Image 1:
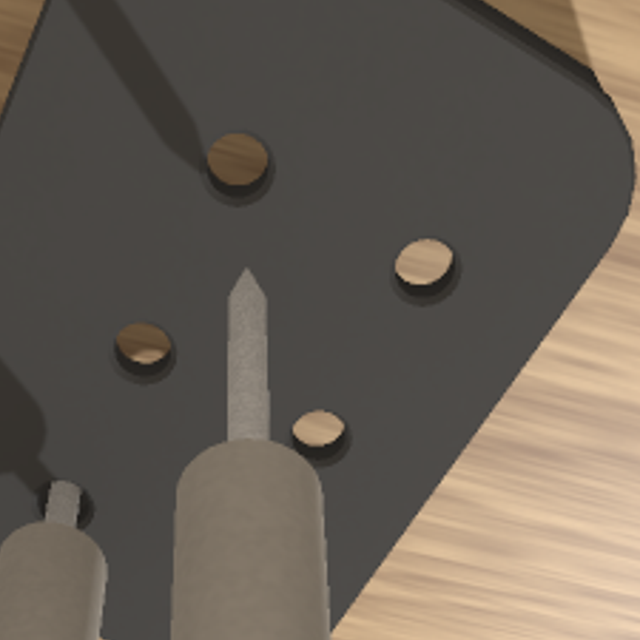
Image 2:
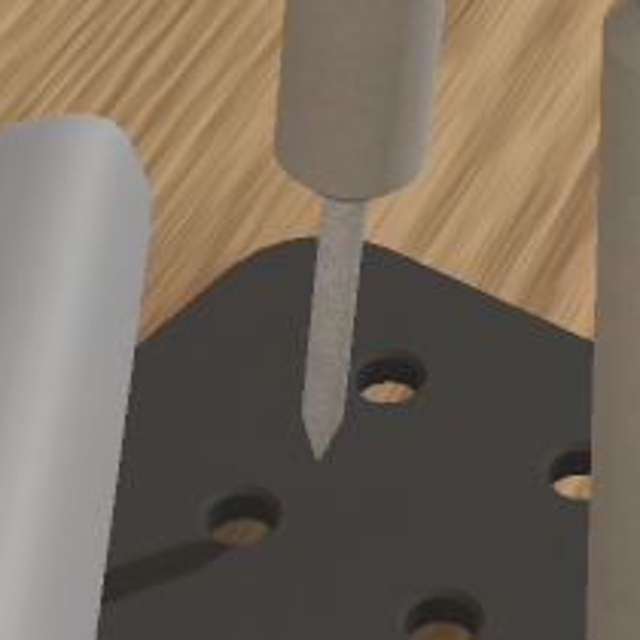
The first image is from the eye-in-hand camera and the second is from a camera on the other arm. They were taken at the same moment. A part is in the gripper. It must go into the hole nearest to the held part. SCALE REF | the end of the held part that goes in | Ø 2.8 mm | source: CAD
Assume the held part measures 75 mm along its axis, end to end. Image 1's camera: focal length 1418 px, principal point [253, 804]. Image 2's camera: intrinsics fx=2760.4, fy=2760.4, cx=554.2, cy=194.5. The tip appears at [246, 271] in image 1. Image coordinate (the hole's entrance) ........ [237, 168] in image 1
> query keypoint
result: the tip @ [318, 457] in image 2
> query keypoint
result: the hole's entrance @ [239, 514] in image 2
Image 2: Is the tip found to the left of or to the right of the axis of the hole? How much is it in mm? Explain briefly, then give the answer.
Tip at [318, 457], hole at [239, 514]
Gap along the axis ≈ 5.5 mm
Pushed straight in, it lands at [321, 513]
Its miss has a component of 81.6 px to the right
Scale that way ≈ 14.48 px/mm
Offset = 81.6 / 14.48 = 5.6 mm
So: right, 5.6 mm
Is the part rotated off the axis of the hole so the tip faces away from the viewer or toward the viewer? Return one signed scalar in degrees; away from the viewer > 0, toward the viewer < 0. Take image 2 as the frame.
1
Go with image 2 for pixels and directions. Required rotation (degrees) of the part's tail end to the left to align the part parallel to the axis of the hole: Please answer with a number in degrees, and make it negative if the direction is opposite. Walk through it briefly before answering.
Tip at [318, 457]
30 mm back along its center line: [353, 111]
If it were straight, that would be at [296, 107]
The difference has a component of 56.2 px to the right
At about 16.33 px/mm, that's 56.2 / 16.33 = 3.4 mm
Its tail end leans asin(3.4 / 30) = 7° that way, so its tip points to the left
So: 7
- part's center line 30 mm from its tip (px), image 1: [249, 529]
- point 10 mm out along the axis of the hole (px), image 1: [236, 222]
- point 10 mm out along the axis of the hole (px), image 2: [230, 409]
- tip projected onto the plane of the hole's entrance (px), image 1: [247, 241]
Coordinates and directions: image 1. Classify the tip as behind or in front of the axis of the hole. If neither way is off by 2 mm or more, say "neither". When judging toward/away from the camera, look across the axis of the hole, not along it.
behind
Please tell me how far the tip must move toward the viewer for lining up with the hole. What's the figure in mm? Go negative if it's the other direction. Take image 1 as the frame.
5.6
